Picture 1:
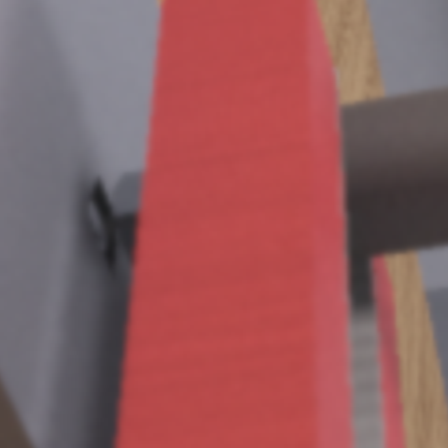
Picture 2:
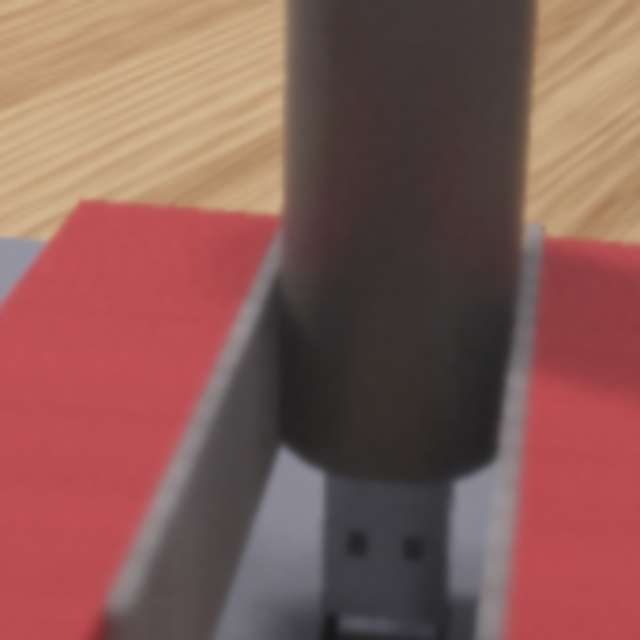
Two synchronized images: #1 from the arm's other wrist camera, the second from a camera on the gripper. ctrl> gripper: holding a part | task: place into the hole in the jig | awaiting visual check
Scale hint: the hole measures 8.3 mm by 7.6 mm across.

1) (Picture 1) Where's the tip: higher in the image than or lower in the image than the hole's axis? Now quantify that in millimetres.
0 mm
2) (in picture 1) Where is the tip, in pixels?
(124, 218)
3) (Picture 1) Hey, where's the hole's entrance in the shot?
(104, 221)
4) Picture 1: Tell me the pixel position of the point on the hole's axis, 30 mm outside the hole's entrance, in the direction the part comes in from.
(400, 174)
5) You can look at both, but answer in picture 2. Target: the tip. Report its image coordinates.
(389, 585)
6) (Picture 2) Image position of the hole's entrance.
(388, 612)
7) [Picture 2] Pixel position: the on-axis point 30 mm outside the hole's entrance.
(404, 200)
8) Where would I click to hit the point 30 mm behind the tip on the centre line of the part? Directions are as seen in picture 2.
(406, 168)
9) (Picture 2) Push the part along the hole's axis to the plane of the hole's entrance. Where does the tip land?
(388, 612)
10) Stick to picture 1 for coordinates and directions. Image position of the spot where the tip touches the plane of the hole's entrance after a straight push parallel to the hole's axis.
(104, 221)
